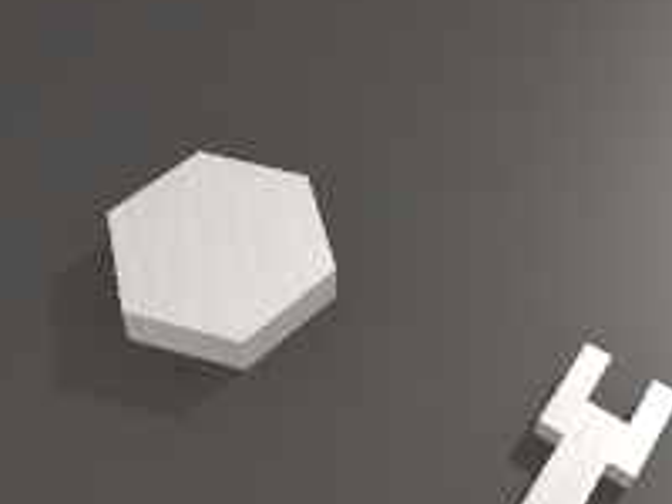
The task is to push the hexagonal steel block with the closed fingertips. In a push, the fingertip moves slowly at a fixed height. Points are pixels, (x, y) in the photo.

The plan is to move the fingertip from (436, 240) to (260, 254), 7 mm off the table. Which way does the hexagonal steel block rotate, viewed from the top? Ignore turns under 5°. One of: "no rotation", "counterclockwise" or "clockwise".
no rotation
